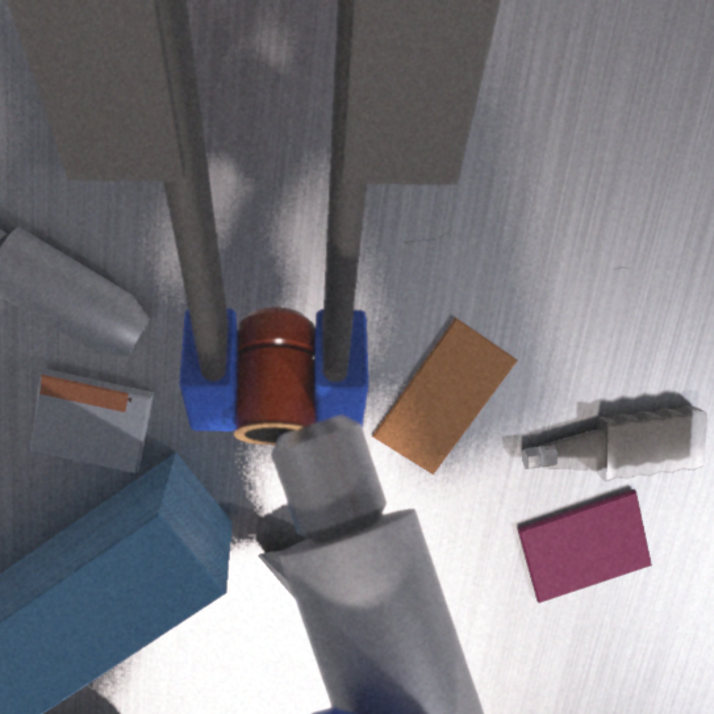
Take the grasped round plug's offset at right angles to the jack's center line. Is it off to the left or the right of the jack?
right

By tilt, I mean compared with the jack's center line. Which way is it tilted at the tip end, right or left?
left

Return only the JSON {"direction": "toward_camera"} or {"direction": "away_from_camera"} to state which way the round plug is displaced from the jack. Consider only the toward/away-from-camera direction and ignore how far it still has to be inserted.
{"direction": "toward_camera"}

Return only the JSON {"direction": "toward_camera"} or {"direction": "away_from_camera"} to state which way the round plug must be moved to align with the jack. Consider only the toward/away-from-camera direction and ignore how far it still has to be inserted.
{"direction": "away_from_camera"}

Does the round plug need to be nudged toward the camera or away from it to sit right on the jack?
Away from it

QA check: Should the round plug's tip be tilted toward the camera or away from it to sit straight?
The tip should be tilted 13° away from the camera.

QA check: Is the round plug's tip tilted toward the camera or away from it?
The tip is tilted 13° toward the camera.
